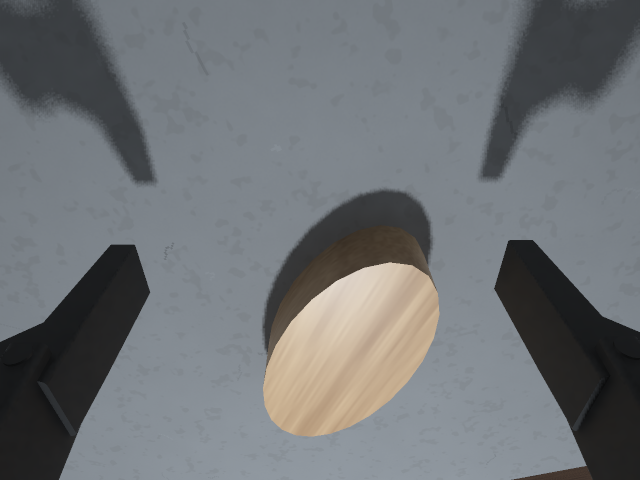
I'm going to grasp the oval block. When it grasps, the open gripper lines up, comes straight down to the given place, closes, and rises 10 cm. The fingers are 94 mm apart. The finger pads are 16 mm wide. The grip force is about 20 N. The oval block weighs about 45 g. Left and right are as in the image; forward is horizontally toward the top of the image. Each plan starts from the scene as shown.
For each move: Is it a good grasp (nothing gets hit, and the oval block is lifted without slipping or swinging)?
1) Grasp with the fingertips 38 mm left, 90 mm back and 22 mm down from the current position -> No.
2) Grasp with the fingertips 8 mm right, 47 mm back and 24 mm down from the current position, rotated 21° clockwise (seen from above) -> Yes.
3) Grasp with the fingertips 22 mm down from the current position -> No.
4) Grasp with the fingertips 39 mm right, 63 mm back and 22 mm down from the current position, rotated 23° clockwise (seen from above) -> No.
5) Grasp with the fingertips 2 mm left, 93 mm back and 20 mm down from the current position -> No.
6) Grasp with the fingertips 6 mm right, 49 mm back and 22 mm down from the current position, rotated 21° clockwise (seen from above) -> Yes.
